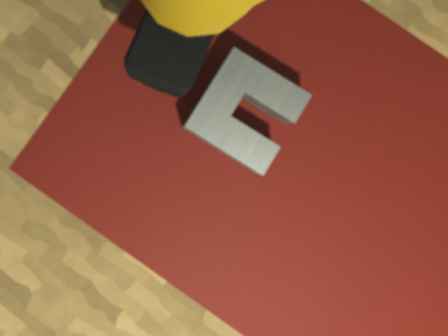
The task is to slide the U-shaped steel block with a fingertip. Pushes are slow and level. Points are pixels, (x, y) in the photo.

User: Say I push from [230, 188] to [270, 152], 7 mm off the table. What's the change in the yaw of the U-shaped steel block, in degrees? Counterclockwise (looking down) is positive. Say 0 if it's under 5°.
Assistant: 26
